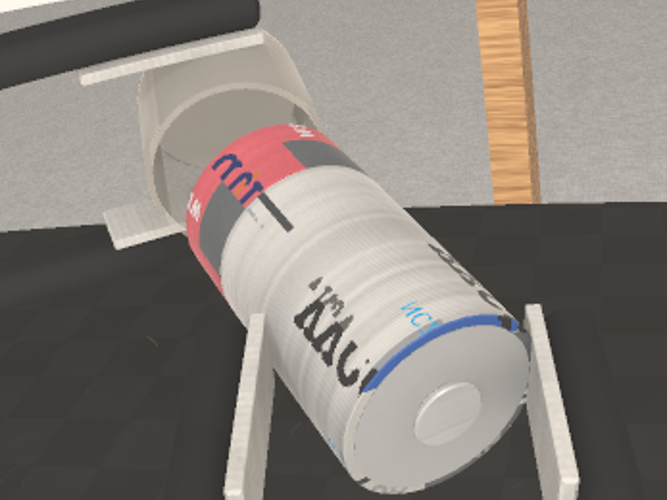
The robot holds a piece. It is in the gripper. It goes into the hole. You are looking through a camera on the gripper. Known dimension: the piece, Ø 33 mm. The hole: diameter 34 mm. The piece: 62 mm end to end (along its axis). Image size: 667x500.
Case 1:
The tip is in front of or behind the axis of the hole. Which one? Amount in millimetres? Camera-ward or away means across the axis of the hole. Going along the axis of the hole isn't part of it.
behind, 0.8 mm

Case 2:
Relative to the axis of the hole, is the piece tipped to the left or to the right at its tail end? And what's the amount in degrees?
right, 14 deg

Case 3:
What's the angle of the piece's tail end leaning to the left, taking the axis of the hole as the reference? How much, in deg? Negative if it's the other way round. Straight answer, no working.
-14

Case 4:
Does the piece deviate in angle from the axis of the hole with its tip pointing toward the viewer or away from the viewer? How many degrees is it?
toward, 5 deg

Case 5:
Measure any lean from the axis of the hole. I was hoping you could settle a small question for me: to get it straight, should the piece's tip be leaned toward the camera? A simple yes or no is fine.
No

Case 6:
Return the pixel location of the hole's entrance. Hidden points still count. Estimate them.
(239, 167)

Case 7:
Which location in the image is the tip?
(268, 204)

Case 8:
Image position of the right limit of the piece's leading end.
(345, 167)

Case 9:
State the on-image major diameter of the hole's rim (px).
173 px

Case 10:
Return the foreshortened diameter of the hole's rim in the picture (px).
148 px

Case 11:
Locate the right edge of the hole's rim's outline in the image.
(321, 142)

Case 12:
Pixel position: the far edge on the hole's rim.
(260, 236)

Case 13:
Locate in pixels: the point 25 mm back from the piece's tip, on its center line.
(330, 276)

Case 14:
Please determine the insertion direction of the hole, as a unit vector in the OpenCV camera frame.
[-0.28, -0.64, 0.71]

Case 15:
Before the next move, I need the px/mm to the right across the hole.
5.1

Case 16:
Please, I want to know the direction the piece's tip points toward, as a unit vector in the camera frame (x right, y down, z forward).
[-0.52, -0.60, 0.61]

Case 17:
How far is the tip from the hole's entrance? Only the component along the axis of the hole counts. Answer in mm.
14.9 mm

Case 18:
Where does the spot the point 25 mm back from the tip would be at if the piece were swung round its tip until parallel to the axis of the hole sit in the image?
(293, 280)

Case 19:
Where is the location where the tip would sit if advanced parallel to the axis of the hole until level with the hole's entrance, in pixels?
(256, 166)
